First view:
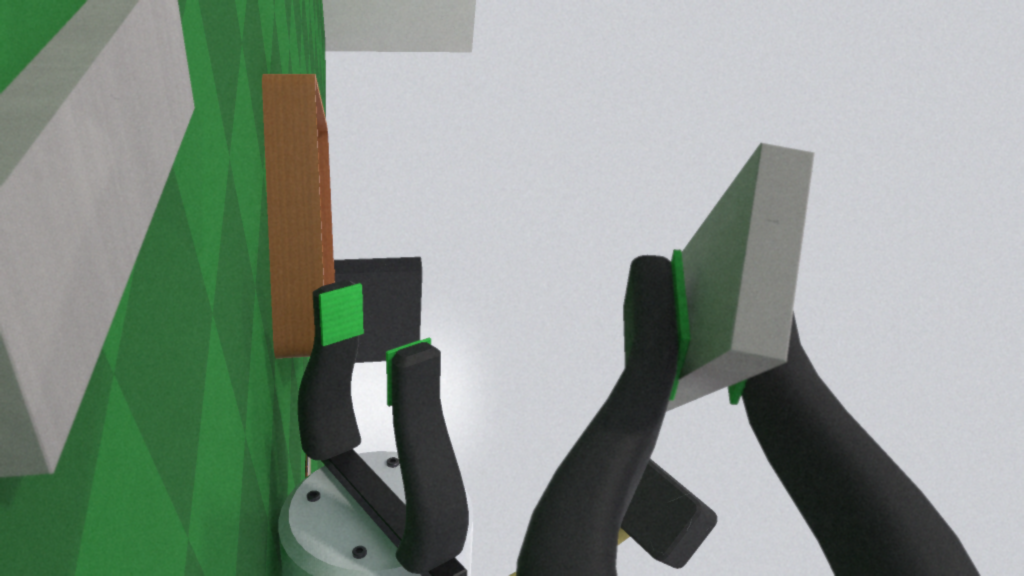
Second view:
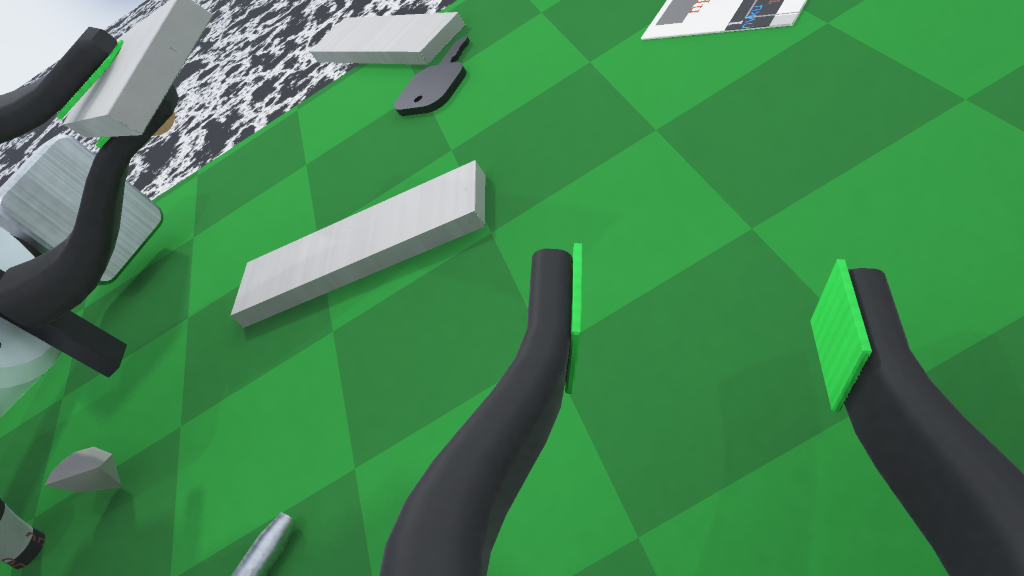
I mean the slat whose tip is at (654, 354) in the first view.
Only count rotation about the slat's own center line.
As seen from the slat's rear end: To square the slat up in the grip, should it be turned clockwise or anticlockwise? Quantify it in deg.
8° anticlockwise
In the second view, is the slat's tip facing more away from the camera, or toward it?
Toward
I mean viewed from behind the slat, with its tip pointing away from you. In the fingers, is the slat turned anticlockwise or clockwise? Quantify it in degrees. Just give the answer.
8° clockwise
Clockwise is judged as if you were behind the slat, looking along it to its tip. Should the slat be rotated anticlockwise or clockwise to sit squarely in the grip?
Anticlockwise
